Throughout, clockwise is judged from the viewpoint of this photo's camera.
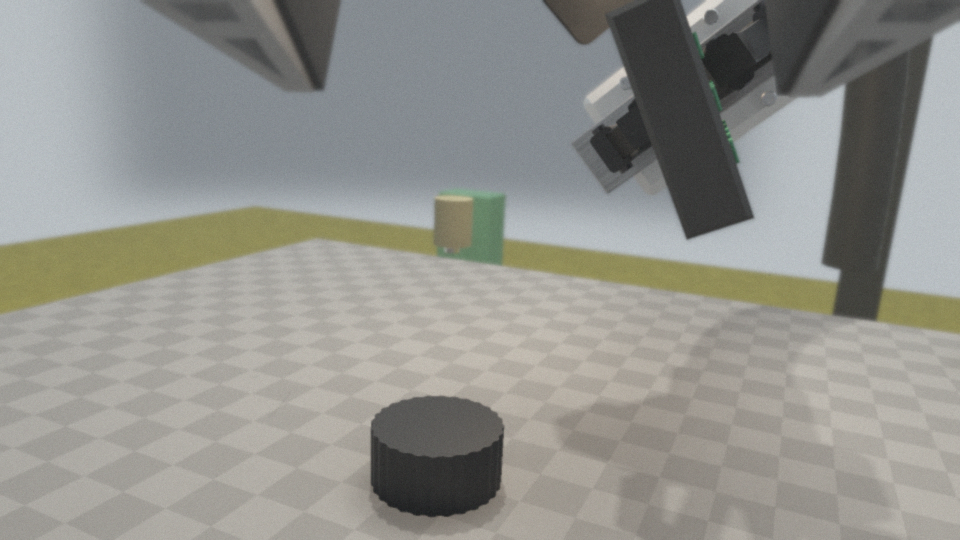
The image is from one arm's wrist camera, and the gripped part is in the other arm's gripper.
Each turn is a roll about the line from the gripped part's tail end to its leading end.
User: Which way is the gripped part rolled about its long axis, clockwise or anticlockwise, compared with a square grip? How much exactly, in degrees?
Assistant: 15 degrees clockwise
